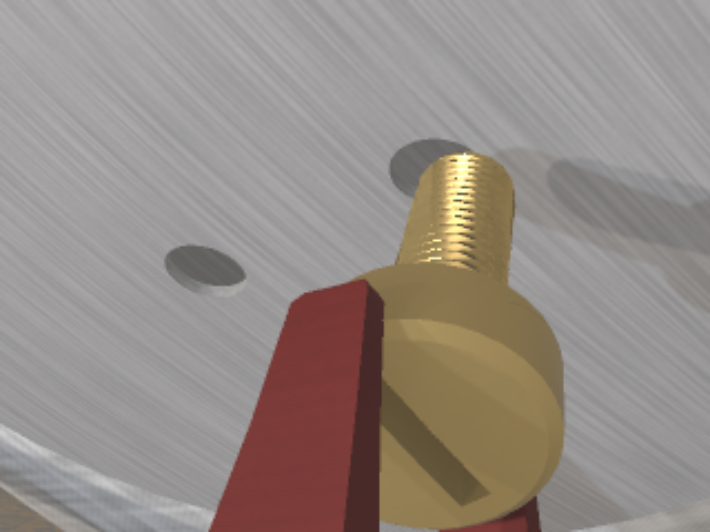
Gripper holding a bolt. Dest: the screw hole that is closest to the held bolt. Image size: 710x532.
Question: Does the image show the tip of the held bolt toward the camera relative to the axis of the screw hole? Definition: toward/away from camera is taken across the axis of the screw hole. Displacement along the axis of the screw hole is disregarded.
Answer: Yes

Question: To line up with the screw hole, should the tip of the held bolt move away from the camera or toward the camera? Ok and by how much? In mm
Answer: Away, 5.9 mm

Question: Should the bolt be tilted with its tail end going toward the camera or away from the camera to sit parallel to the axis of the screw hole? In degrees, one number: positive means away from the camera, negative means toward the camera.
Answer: 22

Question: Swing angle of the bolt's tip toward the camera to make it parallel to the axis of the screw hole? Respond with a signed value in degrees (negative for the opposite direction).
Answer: 22

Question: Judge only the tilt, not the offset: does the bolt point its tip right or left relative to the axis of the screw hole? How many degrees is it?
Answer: Right, 4 degrees

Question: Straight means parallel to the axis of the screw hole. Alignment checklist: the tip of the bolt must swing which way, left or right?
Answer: left
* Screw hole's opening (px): (437, 172)
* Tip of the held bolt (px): (467, 193)
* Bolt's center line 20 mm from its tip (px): (451, 272)
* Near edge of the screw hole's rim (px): (439, 139)
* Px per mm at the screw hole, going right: 7.7
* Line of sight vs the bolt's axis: 26 degrees
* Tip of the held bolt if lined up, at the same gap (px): (433, 222)
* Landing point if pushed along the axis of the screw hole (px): (469, 143)
